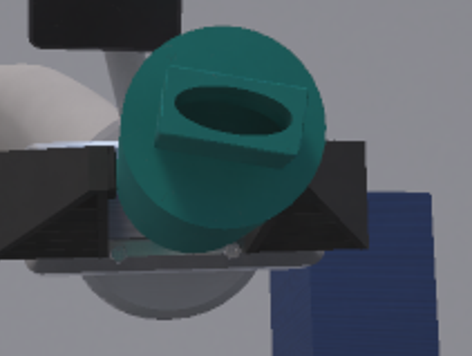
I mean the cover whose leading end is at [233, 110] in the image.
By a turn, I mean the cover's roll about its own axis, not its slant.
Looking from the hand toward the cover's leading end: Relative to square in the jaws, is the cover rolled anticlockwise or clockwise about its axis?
Anticlockwise
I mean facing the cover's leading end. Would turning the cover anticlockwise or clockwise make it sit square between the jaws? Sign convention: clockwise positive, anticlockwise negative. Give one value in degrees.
-11
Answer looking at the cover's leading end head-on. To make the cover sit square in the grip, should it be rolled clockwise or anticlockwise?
Anticlockwise
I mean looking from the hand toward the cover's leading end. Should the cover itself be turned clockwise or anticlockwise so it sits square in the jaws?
Clockwise
